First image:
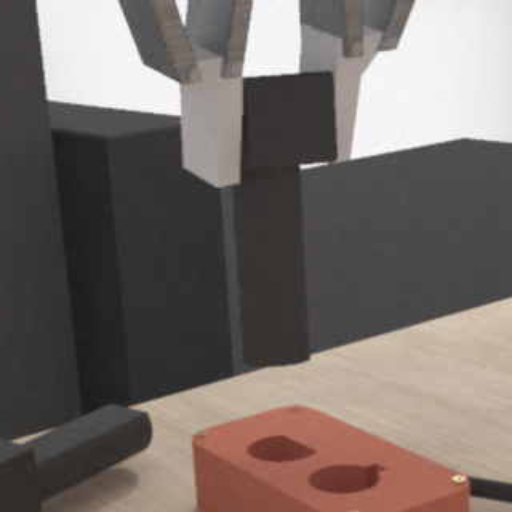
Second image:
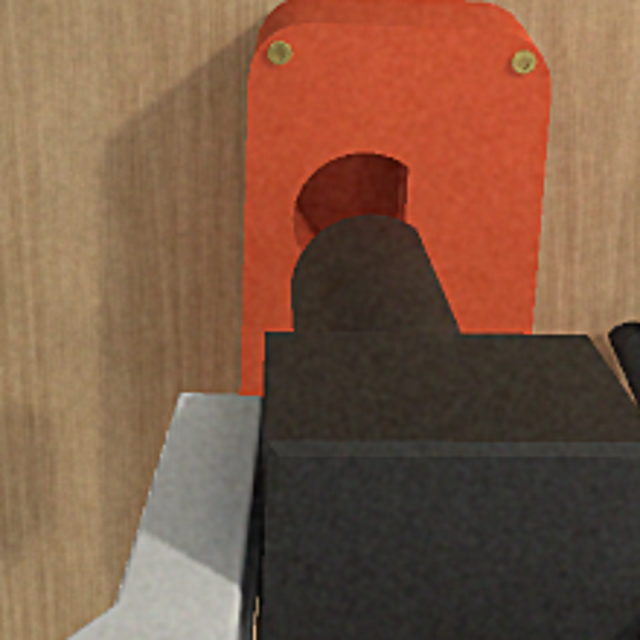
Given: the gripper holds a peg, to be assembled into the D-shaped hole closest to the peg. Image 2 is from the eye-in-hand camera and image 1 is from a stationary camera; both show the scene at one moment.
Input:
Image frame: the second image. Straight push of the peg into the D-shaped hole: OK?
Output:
Not yet. Tilt the peg's rear end 3° to the left and 4° away from the viewer, pivoting on its tip. Then guide it straight in.
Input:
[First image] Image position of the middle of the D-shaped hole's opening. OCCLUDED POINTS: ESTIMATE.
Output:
(282, 448)
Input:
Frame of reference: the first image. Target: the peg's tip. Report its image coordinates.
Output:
(277, 358)
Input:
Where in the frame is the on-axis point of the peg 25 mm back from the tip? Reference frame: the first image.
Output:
(273, 289)
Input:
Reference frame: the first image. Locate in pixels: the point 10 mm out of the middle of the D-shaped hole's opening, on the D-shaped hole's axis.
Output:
(281, 422)
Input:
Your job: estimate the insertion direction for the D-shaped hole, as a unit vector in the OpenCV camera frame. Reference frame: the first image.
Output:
[0.07, 0.95, 0.32]
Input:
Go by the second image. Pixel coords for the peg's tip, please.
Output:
(369, 290)
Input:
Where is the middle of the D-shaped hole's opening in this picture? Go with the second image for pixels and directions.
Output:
(364, 220)
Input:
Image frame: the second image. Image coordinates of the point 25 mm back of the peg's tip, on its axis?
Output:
(383, 345)
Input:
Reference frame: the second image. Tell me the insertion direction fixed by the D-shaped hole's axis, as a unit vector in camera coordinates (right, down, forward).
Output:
[-0.03, -0.25, 0.97]
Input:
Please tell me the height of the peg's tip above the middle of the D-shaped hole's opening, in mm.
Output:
34 mm
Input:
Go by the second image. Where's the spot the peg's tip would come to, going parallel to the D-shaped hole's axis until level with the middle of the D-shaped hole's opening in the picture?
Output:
(364, 219)
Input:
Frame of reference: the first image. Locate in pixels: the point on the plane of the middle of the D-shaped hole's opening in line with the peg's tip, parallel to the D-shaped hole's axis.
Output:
(282, 447)
